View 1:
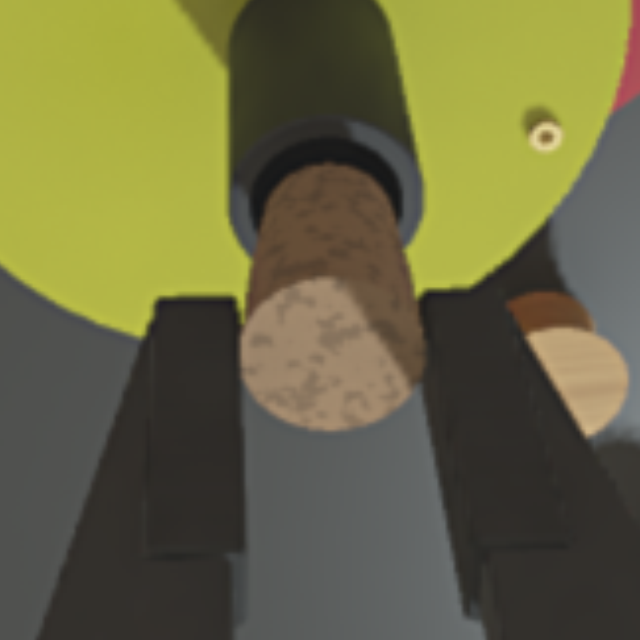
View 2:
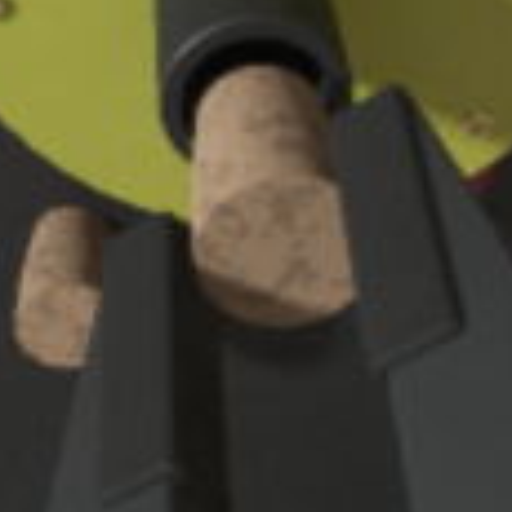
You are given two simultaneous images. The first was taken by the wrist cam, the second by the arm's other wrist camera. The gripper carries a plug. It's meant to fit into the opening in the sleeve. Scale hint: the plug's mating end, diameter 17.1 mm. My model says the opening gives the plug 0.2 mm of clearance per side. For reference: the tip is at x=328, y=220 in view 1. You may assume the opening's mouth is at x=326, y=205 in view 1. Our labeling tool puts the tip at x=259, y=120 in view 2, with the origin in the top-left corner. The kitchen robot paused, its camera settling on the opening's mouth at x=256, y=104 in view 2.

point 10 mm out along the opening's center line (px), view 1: x=331, y=252
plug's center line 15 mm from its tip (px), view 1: x=330, y=294
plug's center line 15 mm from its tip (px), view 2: x=274, y=192
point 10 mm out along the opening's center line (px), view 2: x=263, y=151
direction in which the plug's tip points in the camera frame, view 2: [-0.06, -0.55, 0.83]
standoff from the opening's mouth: 3.4 mm
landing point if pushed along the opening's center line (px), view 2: x=256, y=104
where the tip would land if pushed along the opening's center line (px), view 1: x=326, y=205
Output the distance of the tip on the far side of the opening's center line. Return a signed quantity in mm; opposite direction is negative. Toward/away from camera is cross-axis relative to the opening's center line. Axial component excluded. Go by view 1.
-0.1
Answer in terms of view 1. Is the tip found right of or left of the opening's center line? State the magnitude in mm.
0.0 mm
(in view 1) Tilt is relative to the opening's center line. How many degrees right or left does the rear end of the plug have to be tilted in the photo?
2° right.
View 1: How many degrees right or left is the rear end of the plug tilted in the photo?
2° left.
